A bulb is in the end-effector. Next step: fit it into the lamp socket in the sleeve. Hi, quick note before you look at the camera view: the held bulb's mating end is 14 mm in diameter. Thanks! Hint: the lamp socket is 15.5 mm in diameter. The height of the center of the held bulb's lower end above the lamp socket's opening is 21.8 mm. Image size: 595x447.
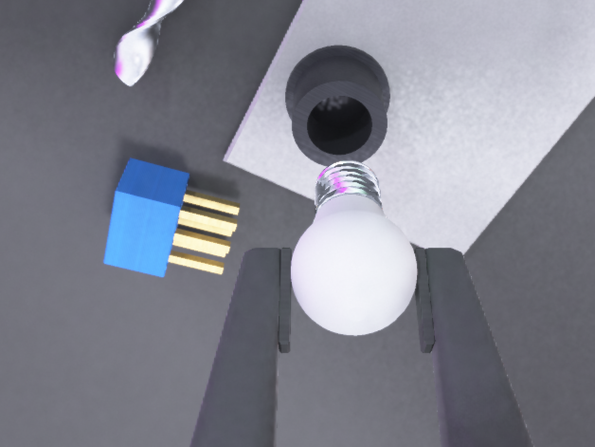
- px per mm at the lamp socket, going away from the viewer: 3.8
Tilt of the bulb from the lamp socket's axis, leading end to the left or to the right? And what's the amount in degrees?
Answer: 0.0°
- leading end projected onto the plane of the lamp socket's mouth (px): (343, 138)
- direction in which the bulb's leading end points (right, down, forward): [0.00, -0.59, 0.81]
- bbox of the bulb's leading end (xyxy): [315, 159, 378, 213]
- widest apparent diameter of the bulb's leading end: 63 px
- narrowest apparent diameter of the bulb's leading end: 54 px
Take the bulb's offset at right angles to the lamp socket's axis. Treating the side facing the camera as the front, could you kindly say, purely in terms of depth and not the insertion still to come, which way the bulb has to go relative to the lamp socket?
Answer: Toward the front
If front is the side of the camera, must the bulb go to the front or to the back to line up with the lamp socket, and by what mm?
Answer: To the front, 3.3 mm.
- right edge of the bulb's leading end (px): (378, 184)
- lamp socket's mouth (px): (339, 126)
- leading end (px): (346, 187)
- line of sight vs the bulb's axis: 31.8°
